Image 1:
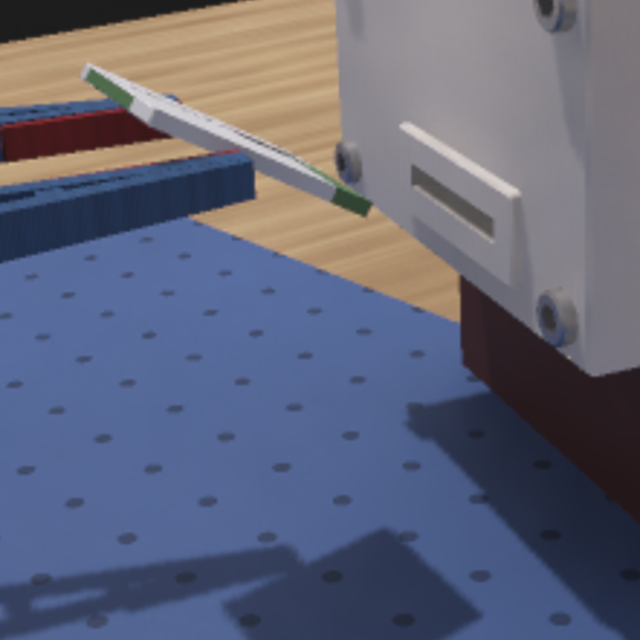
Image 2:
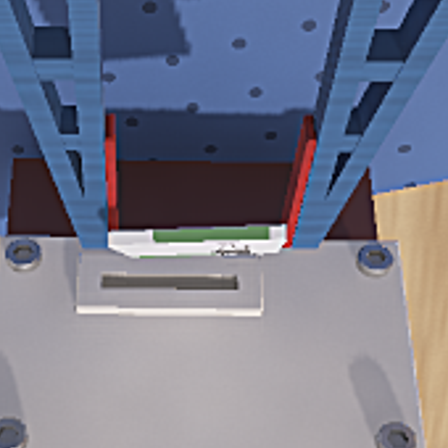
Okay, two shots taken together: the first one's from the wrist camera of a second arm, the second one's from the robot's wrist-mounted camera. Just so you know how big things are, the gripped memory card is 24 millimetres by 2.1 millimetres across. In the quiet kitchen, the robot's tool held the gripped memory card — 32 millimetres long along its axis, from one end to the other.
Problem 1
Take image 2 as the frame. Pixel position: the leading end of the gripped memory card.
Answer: (205, 249)
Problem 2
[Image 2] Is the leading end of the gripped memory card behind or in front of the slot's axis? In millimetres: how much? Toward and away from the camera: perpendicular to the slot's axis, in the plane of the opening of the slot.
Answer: In front, 2.9 mm
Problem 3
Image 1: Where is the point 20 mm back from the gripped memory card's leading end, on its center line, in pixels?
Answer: (198, 128)
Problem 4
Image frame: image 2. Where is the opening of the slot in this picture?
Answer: (169, 281)
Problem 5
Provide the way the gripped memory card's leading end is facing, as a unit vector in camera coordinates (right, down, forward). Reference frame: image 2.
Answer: [0.09, -0.10, 0.99]
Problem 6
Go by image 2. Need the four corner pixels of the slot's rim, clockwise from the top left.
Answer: (101, 273), (237, 274), (238, 290), (100, 288)
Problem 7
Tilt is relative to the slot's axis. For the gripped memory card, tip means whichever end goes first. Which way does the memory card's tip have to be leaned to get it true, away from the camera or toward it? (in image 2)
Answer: Toward
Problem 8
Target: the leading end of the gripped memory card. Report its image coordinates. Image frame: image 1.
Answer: (326, 183)
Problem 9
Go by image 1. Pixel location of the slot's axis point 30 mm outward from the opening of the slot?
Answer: (229, 240)
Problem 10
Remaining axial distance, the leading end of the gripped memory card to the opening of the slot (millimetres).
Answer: 14.9 mm
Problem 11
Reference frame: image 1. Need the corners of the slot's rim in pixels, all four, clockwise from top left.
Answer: (410, 162), (493, 219), (494, 244), (411, 185)
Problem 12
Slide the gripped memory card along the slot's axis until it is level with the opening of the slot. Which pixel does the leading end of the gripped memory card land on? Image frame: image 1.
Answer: (431, 165)
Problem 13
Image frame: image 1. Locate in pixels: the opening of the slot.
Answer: (450, 201)
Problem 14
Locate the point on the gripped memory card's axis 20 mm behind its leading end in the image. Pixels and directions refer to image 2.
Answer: (200, 241)
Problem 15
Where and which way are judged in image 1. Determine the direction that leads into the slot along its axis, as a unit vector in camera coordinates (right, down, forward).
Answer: [0.93, -0.14, 0.35]
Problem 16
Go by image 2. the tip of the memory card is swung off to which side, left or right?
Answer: right
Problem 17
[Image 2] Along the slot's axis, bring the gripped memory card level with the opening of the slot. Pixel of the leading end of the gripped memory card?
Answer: (200, 297)
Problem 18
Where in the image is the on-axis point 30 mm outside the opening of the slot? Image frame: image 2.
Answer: (175, 175)
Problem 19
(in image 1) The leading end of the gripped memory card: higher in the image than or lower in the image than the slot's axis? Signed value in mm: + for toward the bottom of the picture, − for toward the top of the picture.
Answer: -5.0
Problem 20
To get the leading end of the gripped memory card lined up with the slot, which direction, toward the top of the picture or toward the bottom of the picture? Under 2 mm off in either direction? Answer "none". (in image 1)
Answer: Down
